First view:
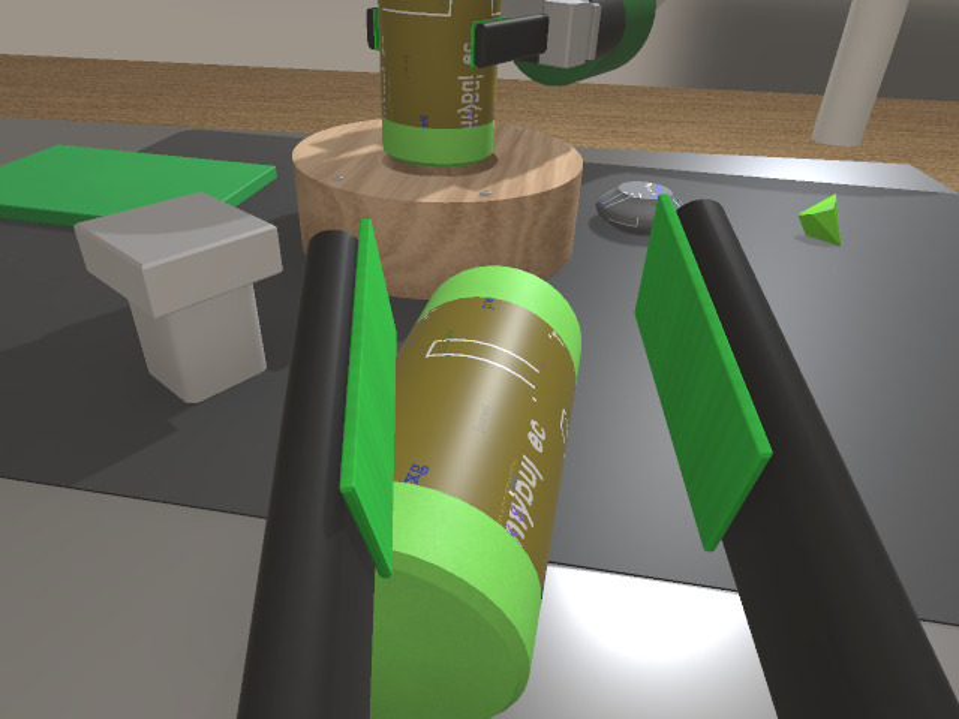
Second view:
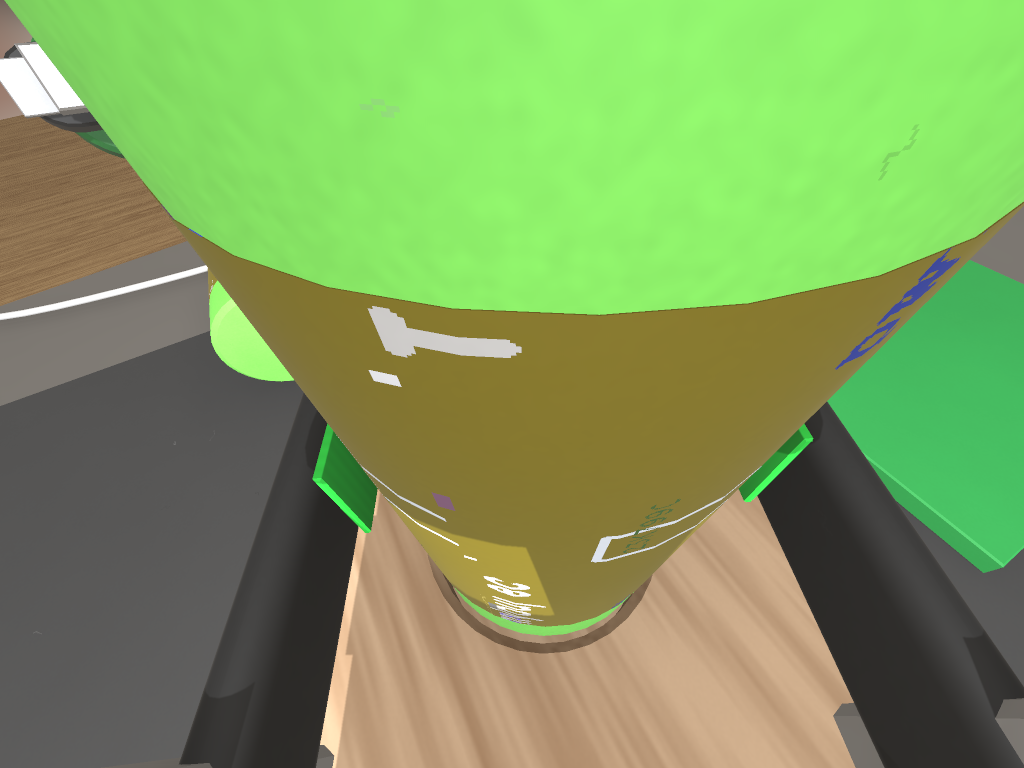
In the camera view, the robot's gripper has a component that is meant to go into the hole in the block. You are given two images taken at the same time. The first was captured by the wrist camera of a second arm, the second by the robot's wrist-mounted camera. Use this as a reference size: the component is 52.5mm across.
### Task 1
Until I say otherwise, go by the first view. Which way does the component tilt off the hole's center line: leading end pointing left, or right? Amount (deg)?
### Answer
0°
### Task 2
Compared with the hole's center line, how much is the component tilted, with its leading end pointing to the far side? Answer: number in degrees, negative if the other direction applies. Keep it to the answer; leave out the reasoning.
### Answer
-1
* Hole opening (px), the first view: [438, 157]
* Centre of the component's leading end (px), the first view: [437, 152]
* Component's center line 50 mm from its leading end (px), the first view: [439, 37]
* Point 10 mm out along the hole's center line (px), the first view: [438, 136]
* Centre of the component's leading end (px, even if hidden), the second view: [540, 513]
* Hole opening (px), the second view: [539, 516]
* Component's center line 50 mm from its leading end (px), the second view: [545, 396]
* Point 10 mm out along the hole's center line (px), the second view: [539, 501]
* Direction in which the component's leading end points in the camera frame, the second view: [0.04, 0.60, 0.80]
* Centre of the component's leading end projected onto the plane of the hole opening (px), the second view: [540, 516]
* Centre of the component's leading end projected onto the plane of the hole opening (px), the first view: [437, 157]
